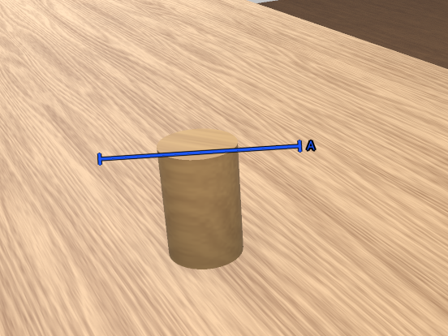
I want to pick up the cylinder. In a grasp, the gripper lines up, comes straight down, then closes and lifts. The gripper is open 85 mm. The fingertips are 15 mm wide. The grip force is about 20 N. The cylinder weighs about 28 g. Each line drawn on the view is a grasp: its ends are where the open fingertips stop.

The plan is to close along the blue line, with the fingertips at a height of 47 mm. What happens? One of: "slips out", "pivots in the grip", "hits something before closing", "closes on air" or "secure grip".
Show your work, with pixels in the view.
Open fingertips: [99, 159] and [299, 146]
Way in: clear.
The fingers overlap it by 5 mm from their tips.
Width at the pads: 33 mm
Once gripped, the pads press on it head-on.
Weight: about 28 g
Center of mass: [201, 198], 2 mm horizontally from the middle of where it's gripped
The pads can hold that.
Answer: secure grip
